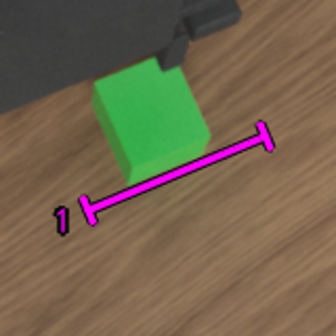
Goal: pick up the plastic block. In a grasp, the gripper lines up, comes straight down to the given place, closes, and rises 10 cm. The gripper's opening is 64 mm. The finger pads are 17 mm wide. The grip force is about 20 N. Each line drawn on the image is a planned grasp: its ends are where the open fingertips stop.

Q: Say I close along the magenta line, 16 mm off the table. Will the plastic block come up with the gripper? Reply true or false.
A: true
